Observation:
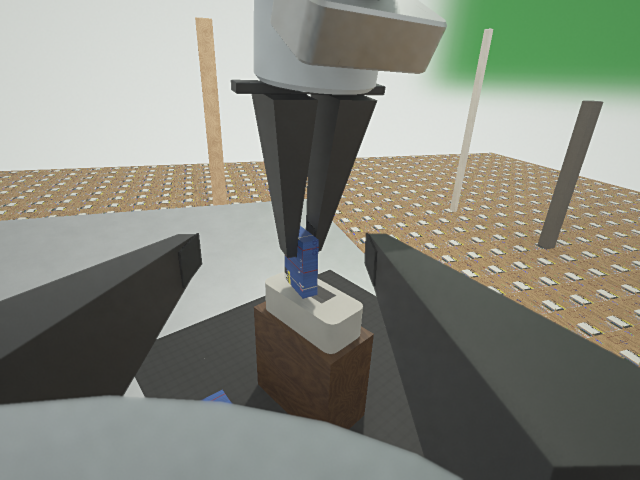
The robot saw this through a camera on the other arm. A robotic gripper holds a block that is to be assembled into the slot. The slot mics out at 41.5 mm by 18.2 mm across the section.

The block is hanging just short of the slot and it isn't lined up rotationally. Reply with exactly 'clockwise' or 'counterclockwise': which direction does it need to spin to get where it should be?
counterclockwise
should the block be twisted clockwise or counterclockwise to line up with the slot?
counterclockwise
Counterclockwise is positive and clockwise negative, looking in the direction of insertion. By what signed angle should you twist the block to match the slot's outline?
+16°
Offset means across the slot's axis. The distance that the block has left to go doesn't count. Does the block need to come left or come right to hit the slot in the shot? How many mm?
Right, 10.5 mm
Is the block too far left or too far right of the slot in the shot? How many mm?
Left, 10.5 mm
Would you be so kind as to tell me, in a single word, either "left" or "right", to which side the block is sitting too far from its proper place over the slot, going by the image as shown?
left
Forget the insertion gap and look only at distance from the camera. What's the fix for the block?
Move it away from the camera.
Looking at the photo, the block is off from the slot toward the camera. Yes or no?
Yes
